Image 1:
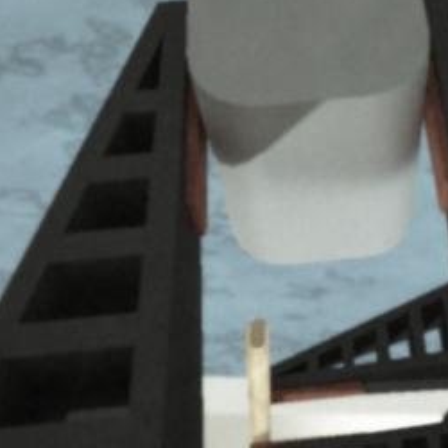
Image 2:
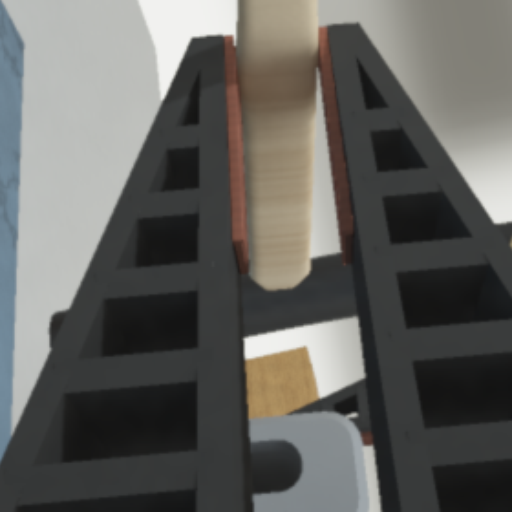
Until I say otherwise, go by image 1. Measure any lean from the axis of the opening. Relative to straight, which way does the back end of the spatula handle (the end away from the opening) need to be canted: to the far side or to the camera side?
Far side

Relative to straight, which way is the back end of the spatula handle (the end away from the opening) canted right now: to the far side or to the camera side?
Camera side

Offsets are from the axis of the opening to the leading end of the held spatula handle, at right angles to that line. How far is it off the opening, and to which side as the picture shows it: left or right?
13.5 mm to the left

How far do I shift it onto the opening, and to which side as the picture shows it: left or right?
13.5 mm to the right

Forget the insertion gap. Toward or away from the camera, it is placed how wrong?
Too much toward the camera

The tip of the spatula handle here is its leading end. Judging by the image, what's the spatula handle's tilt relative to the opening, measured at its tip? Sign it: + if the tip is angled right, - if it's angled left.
5°

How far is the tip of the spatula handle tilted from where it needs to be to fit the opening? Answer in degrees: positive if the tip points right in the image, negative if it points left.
+5°

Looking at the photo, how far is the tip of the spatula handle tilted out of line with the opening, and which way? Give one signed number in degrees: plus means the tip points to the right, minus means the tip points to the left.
5°
